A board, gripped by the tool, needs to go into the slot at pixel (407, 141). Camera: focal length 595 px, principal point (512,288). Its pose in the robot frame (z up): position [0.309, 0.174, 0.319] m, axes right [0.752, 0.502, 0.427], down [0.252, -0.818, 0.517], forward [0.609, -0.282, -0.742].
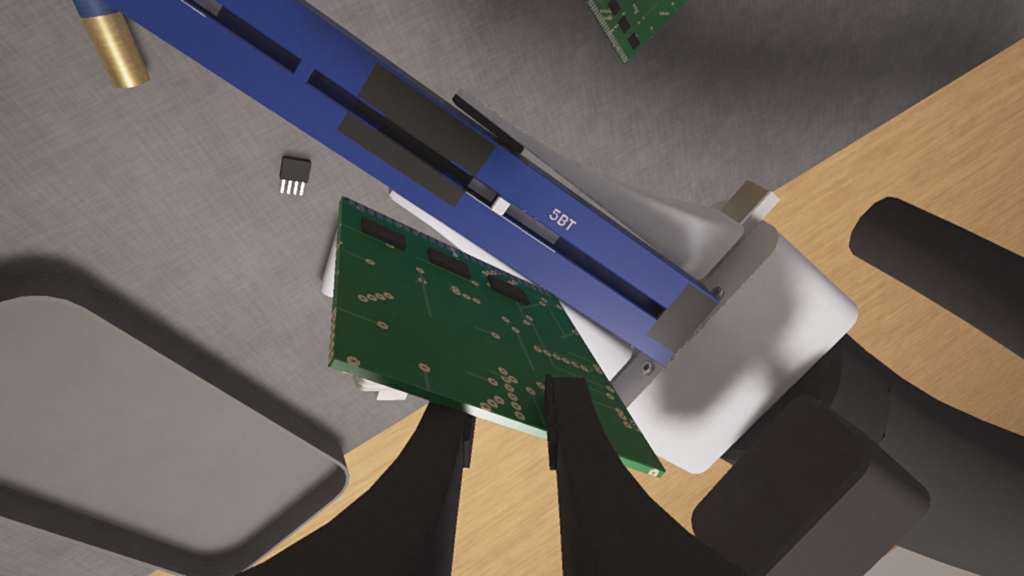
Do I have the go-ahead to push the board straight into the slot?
No. Swing the board's tail end 10° left and 6° up in the image, pivoting on its leading end. Roll it 5° clockwise, as seen from its tail end. Move the board 12.6 mm left and 19.7 mm up in the image. Then slide it straight in.

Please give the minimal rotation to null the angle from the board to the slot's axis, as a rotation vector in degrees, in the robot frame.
[-1, -12, 0]

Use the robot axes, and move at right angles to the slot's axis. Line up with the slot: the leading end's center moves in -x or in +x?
-x

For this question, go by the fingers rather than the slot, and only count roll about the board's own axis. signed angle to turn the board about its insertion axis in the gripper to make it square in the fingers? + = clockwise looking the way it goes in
-31°
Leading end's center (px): (455,251)
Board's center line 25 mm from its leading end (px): (475,306)
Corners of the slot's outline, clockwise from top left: (313,68), (499,195), (491,207), (306,81)
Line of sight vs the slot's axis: 9°
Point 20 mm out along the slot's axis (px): (397,152)
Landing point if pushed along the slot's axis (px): (459,215)
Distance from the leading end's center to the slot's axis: 23.4 mm
